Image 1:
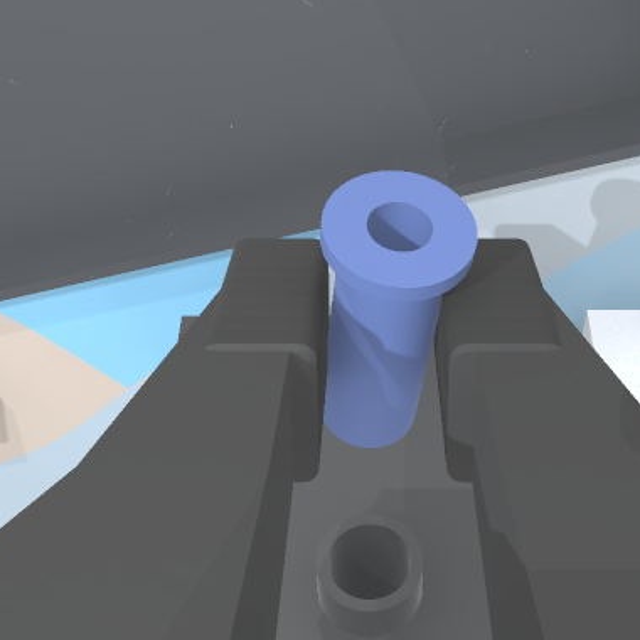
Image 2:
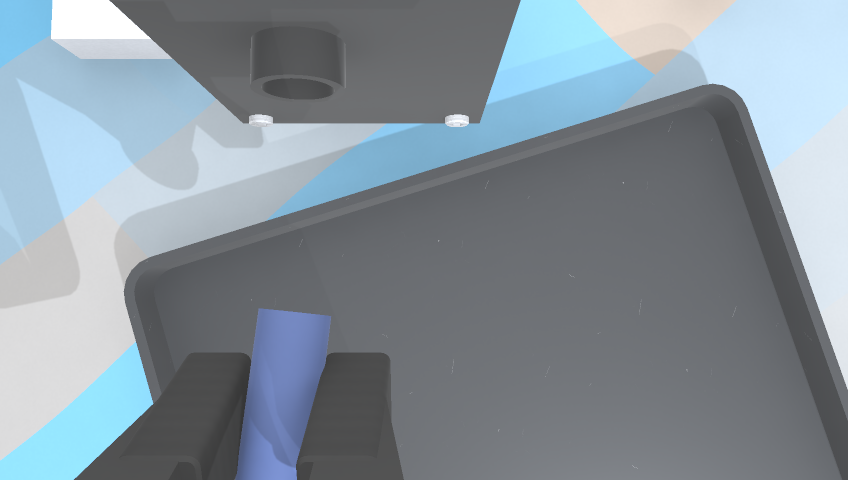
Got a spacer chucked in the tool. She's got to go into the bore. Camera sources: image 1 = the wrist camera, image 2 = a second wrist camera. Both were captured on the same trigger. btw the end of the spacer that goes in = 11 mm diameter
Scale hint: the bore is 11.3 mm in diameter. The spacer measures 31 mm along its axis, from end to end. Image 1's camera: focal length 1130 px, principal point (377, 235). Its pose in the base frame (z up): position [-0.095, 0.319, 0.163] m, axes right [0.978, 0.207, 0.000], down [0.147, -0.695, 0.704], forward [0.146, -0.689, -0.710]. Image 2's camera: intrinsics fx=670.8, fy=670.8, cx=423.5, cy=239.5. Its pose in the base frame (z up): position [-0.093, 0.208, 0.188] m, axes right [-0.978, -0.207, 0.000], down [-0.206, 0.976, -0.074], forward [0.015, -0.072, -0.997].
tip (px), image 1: (367, 406)
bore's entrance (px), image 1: (369, 560)
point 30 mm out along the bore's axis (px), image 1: (368, 431)
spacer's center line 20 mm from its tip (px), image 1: (387, 298)
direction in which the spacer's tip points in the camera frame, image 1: [-0.10, 0.66, 0.74]
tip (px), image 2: (295, 312)
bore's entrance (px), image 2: (298, 89)
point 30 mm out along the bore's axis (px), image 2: (295, 280)
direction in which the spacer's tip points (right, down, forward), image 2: [0.10, -0.99, 0.13]
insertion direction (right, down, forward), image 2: [0.00, -1.00, 0.07]
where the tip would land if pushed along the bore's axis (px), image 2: (298, 89)
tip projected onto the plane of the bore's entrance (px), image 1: (369, 560)
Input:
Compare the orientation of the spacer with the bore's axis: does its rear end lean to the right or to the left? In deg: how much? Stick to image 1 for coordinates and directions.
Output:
6° right
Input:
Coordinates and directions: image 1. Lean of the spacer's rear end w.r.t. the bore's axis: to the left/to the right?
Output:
right
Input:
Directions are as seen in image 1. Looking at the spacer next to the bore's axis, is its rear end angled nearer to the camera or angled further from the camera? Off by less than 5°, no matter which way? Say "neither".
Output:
neither
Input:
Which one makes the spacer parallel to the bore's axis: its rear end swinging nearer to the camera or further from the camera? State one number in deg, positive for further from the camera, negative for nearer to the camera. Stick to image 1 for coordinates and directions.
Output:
+4
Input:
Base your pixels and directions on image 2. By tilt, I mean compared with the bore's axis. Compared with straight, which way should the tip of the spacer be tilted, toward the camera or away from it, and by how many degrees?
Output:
Toward the camera, 2°
